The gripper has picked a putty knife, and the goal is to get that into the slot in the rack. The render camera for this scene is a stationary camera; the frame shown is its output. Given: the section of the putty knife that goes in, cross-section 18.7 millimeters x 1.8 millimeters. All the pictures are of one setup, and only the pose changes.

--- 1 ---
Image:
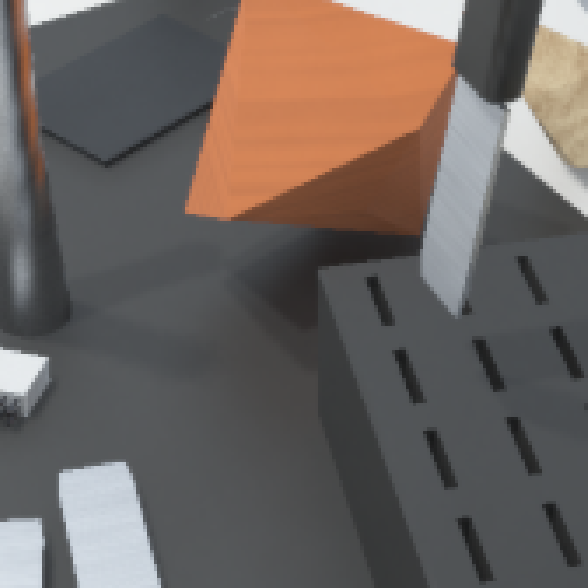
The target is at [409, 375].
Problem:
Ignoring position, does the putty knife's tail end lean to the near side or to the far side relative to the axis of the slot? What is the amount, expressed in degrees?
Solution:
far side, 1°

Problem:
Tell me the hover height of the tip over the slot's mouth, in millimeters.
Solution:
23.6 mm

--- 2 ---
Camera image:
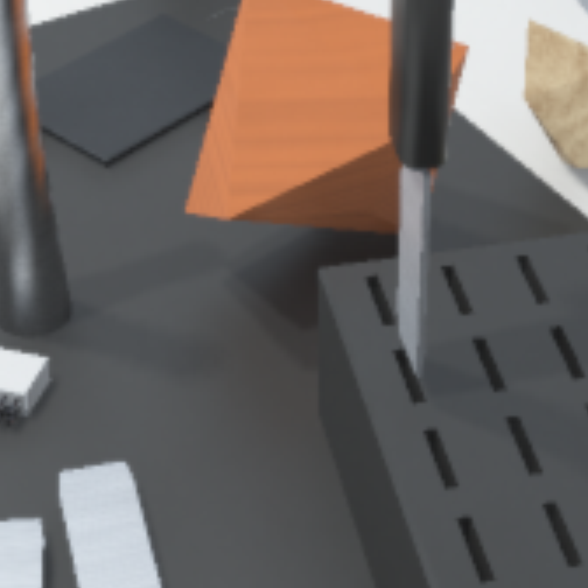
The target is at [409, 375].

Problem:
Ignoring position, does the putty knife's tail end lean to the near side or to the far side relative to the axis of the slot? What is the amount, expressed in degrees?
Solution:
0°

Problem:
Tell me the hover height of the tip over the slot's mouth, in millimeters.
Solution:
6.5 mm

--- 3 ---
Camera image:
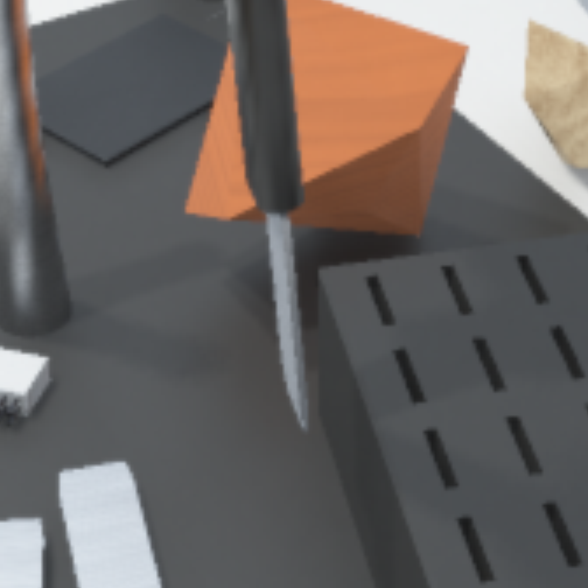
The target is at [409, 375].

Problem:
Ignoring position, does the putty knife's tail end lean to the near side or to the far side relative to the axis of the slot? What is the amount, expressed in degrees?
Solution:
far side, 4°

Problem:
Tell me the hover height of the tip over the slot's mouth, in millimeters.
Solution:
2.3 mm

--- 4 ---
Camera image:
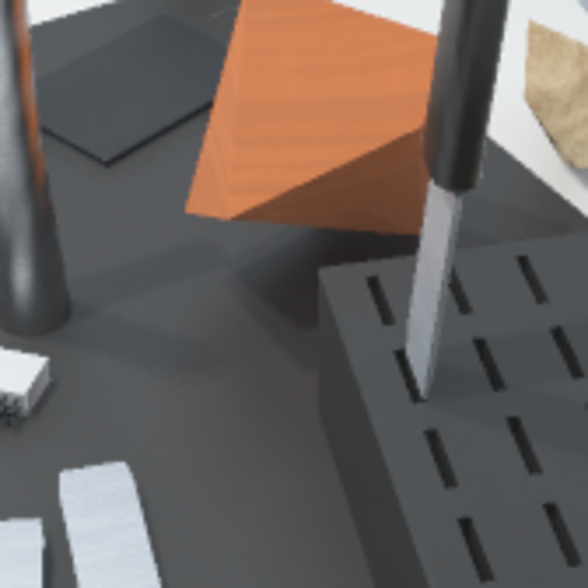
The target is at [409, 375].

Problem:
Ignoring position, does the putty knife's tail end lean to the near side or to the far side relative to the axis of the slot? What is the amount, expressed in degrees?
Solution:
far side, 1°

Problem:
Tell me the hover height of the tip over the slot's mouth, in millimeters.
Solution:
1.1 mm

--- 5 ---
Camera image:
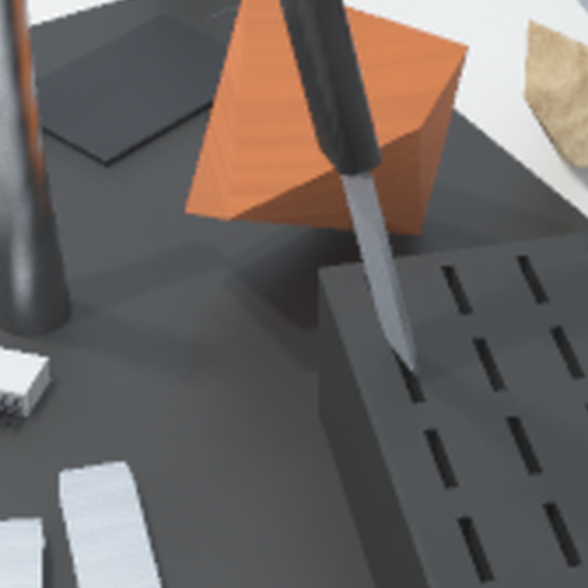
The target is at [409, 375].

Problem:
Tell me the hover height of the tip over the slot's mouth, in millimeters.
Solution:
1.8 mm

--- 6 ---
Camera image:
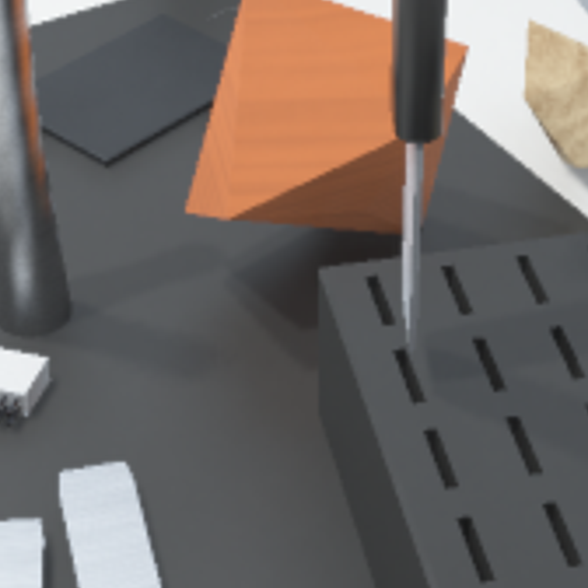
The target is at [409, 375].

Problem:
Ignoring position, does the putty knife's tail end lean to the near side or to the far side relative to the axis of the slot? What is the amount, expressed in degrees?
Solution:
0°

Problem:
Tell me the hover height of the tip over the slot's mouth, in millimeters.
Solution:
10.7 mm
